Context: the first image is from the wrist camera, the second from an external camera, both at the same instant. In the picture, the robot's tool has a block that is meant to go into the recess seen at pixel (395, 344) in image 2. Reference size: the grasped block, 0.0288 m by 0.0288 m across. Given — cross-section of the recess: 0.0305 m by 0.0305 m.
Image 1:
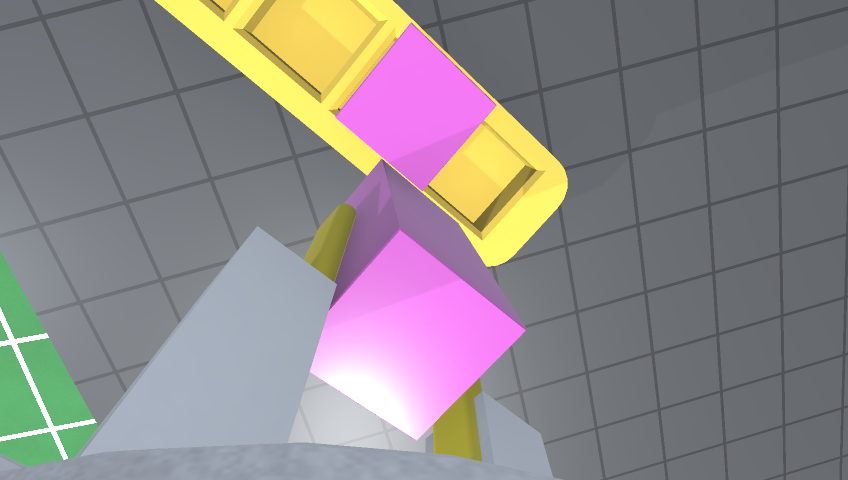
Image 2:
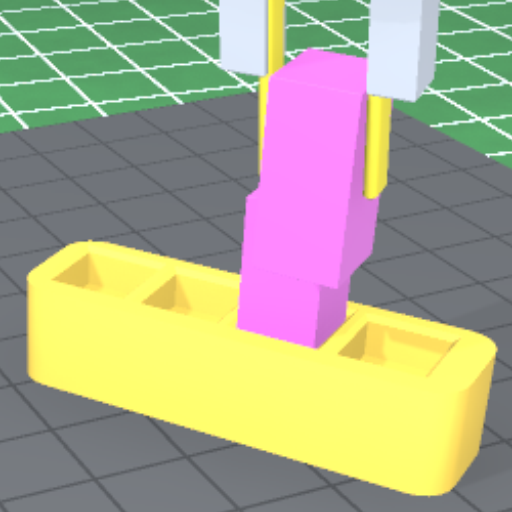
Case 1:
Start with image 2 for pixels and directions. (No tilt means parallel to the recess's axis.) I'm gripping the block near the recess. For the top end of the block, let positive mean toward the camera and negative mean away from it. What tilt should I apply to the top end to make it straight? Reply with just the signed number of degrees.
-2
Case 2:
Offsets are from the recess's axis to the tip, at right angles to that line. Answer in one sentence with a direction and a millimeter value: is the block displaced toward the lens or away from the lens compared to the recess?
It is displaced 21.3 mm toward the lens.
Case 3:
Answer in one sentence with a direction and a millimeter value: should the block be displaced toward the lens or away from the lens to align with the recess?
It should be displaced 21.3 mm away from the lens.
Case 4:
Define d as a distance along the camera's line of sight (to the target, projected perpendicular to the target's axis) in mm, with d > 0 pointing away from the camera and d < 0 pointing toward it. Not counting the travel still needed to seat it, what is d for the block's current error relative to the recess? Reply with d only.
-21.3
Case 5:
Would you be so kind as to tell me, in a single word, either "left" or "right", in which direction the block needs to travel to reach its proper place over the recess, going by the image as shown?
right
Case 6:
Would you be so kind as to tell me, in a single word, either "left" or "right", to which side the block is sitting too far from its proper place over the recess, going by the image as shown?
left
